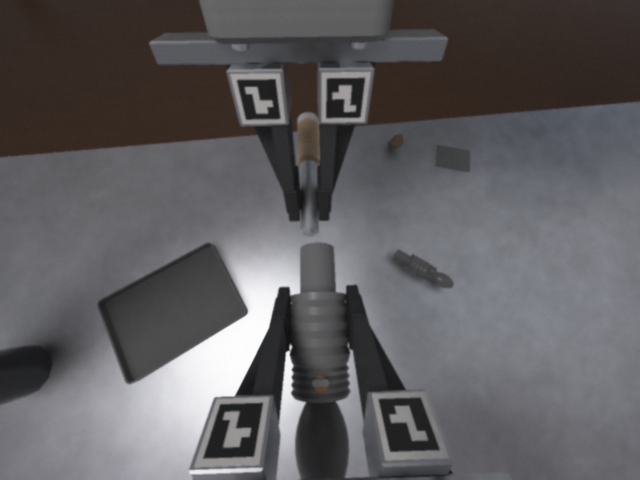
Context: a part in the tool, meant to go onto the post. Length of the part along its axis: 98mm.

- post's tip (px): [309, 234]
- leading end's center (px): [317, 248]
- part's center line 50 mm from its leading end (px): [319, 356]
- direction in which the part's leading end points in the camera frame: [-0.03, -0.94, 0.35]
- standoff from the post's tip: 6.9 mm
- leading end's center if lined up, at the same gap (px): [309, 247]
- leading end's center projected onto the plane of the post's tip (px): [316, 235]

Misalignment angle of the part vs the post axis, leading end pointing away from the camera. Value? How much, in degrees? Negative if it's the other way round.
0

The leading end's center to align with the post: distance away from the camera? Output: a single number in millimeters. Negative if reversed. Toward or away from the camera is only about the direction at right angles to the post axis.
-1.1
